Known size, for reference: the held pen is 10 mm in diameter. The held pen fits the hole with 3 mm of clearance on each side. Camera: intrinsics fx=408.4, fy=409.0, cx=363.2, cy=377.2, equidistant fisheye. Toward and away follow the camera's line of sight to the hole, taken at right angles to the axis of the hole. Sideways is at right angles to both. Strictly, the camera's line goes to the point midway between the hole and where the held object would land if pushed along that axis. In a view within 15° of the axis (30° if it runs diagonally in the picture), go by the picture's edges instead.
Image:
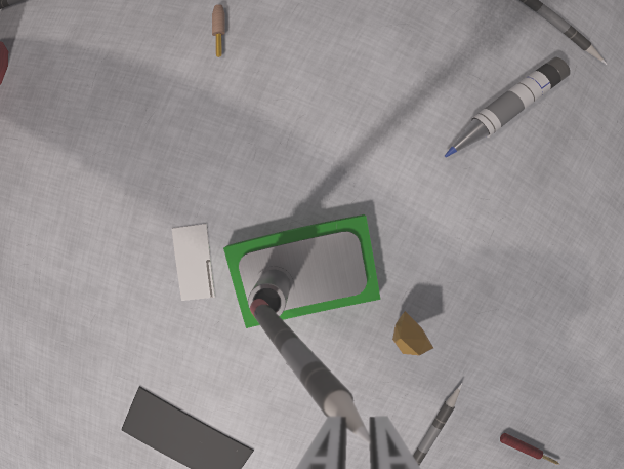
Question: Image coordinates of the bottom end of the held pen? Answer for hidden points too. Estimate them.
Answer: (258, 307)

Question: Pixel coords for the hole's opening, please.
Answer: (266, 302)

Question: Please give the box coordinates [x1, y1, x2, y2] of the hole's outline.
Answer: [253, 289, 280, 315]

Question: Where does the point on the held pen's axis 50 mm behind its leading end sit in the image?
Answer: (279, 332)

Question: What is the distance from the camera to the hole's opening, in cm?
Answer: 23.8 cm

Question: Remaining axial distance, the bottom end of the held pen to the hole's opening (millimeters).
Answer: 8.8 mm

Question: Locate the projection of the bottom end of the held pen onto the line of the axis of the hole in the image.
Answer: (264, 306)

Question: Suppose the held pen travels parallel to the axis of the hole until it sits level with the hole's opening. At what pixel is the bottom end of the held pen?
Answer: (260, 302)

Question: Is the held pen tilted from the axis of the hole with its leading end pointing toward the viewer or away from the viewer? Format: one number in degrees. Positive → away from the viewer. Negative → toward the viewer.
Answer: 10.7

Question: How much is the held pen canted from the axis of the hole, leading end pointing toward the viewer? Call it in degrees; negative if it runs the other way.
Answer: -10.7

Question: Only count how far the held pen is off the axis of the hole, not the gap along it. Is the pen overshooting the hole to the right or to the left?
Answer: left
